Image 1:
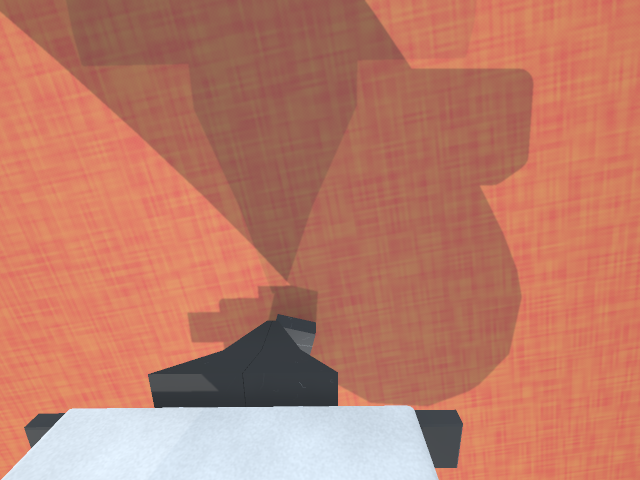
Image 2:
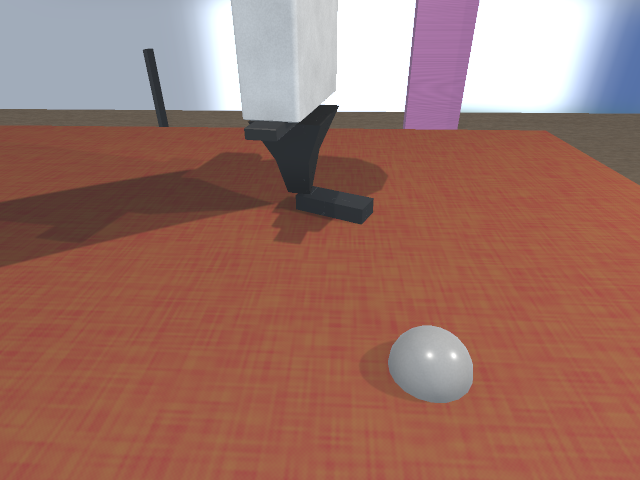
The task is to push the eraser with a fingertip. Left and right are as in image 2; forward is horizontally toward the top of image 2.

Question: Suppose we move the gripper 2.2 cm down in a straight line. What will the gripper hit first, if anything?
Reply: The eraser
